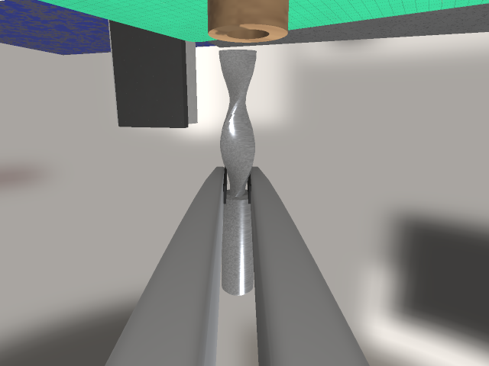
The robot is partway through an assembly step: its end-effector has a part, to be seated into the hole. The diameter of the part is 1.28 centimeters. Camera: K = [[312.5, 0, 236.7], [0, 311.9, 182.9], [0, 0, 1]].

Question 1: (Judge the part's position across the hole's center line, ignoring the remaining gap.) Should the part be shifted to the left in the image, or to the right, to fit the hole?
It should be shifted to the right.
